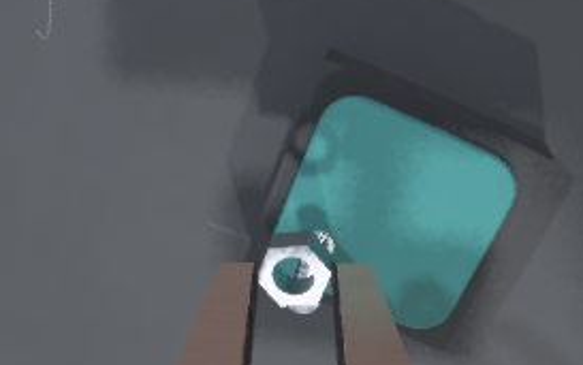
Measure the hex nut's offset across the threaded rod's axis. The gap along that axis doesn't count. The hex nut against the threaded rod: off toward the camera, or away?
toward the camera

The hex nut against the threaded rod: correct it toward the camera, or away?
away
